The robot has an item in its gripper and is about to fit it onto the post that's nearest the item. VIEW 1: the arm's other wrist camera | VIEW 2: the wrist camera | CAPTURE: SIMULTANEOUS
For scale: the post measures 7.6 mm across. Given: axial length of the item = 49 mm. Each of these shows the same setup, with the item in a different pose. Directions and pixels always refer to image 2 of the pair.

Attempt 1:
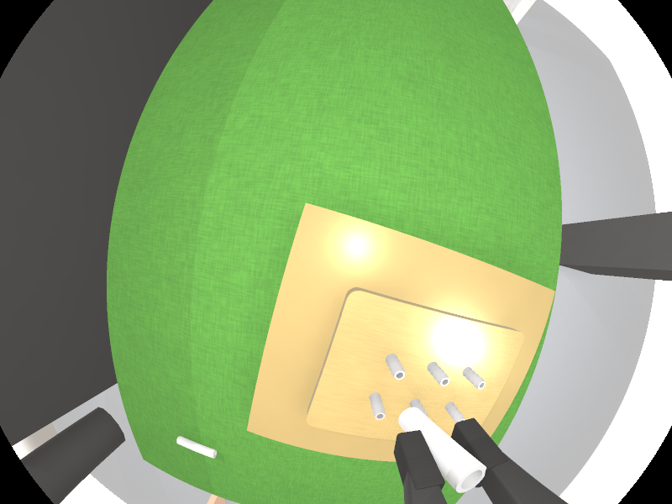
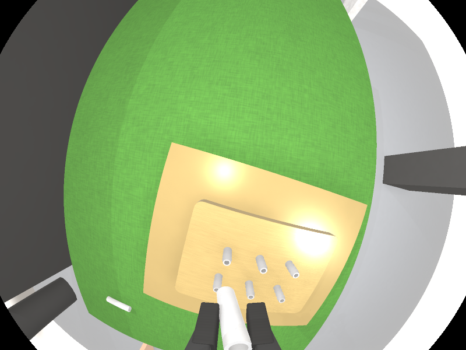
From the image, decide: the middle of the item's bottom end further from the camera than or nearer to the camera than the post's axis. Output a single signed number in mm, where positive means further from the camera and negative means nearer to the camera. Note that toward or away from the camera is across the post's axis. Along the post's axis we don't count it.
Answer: 10.3
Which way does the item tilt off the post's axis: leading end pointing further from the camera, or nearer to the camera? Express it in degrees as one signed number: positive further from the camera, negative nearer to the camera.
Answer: 10
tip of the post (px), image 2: (226, 262)
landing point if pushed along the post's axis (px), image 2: (226, 273)
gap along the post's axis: 24.7 mm

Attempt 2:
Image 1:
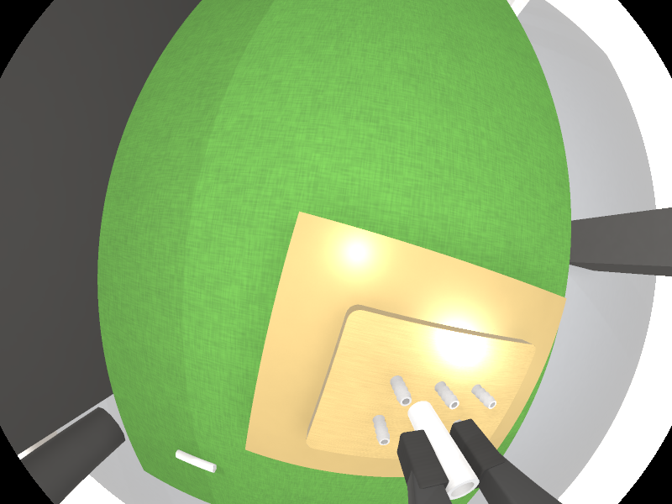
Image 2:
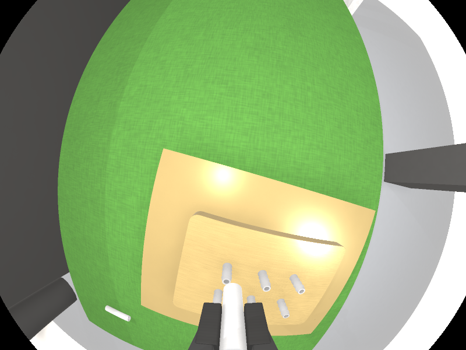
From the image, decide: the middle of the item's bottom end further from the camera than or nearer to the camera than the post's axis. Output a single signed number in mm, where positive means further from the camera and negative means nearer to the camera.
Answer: -0.3
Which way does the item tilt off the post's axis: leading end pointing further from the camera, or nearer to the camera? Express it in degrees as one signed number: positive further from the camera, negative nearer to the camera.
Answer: 0
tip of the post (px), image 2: (226, 281)
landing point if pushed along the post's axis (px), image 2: (232, 281)
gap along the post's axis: 8.8 mm

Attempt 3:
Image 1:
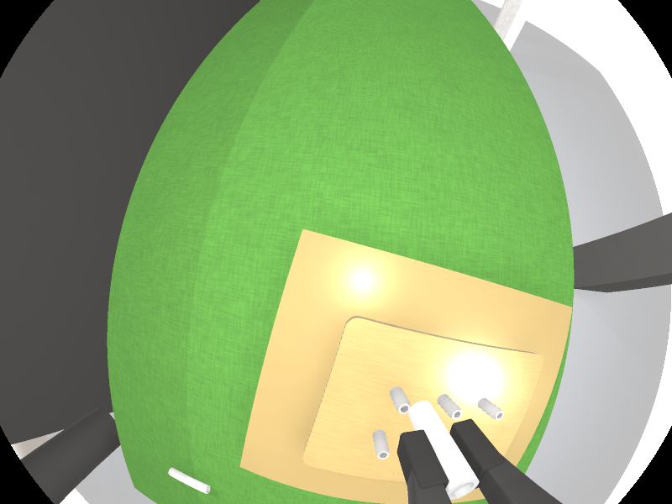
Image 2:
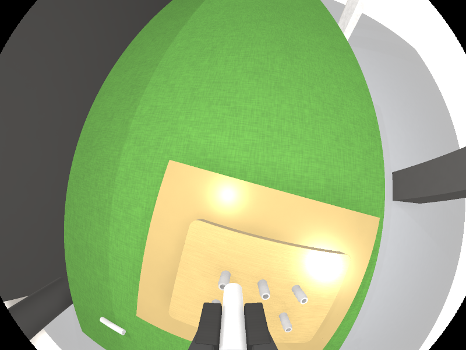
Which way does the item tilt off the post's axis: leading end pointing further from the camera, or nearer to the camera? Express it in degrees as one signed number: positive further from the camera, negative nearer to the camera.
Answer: -10
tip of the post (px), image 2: (222, 286)
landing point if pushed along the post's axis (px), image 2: (233, 287)
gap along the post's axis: 2.9 mm
